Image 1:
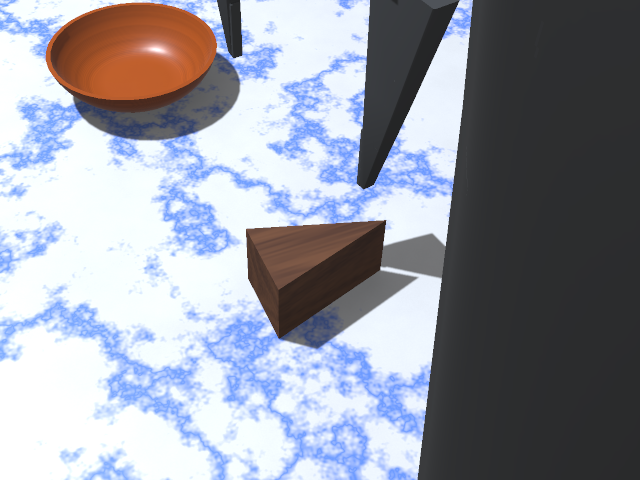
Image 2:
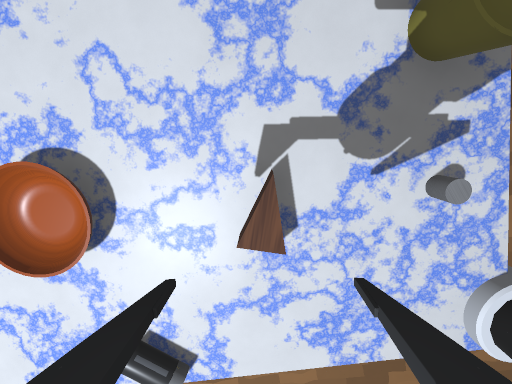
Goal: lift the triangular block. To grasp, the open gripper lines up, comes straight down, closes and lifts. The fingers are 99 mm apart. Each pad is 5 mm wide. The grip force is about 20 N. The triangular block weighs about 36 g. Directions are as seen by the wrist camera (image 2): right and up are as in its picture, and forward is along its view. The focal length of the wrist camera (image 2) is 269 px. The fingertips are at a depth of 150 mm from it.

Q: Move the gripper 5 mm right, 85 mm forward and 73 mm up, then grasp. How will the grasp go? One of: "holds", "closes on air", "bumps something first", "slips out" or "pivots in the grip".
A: closes on air

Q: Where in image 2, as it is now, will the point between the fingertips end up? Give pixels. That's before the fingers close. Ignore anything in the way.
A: (267, 165)

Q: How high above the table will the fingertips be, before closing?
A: 27 mm

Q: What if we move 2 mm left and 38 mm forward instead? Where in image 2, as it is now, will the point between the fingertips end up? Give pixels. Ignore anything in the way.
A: (260, 263)

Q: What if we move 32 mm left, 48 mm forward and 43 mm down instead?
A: (218, 318)
